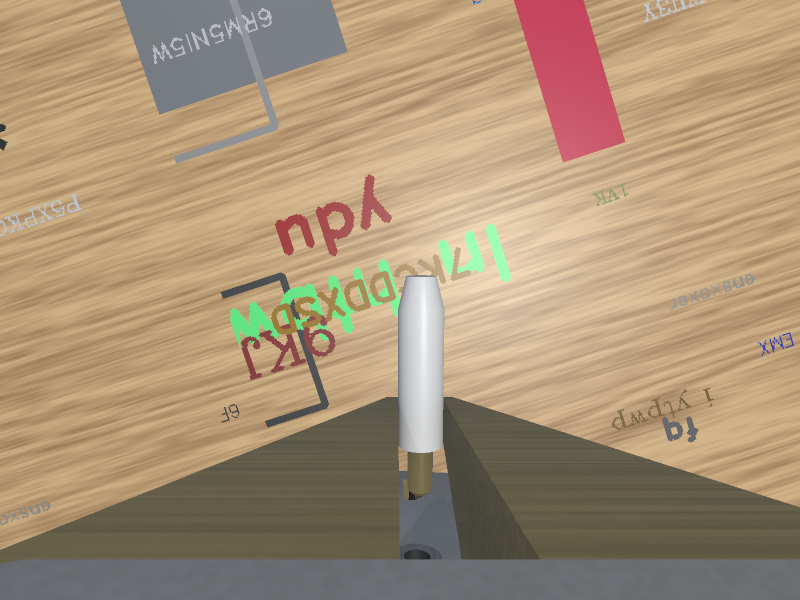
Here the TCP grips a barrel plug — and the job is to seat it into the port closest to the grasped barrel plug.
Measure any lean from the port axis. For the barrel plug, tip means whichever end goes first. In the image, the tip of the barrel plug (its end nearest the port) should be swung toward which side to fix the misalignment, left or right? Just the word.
left
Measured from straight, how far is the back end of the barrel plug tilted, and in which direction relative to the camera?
4°, toward the camera
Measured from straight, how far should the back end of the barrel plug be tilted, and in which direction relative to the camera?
4°, away from the camera
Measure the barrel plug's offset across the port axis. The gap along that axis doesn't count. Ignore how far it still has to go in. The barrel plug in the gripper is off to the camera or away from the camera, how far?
Away from the camera, 0.8 mm.
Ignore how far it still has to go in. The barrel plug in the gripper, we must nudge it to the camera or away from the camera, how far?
To the camera, 0.8 mm.
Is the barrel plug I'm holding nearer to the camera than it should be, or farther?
It's farther than it should be.
